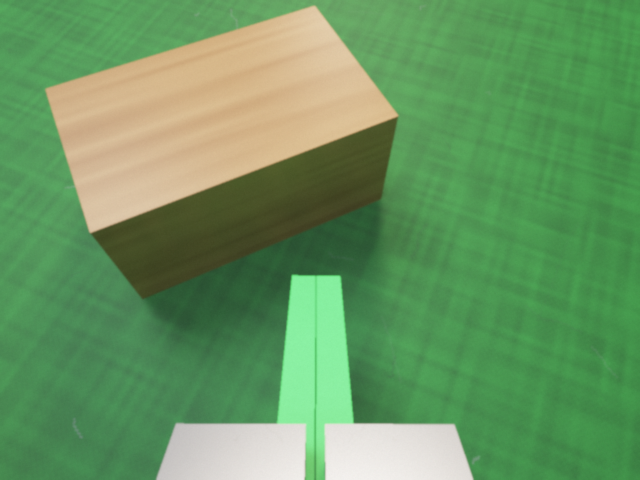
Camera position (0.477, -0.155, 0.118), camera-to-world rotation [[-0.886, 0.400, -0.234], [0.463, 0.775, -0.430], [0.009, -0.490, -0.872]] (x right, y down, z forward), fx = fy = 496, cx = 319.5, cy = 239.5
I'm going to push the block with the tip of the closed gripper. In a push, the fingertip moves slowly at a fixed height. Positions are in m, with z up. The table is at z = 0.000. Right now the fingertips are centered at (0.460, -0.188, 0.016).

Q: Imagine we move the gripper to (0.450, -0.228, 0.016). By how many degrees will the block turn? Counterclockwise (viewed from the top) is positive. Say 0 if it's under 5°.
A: 15

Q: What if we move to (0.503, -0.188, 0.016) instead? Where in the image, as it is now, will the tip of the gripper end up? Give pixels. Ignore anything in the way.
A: (118, 412)
